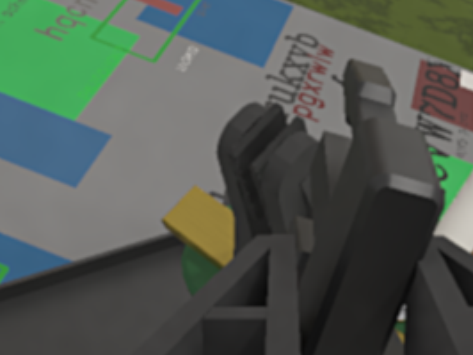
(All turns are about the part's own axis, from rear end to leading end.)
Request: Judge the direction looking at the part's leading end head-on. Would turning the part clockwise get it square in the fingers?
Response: Yes

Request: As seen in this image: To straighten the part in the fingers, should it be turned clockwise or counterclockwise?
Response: Counterclockwise

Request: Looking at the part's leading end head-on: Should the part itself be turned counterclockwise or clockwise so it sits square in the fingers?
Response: Clockwise
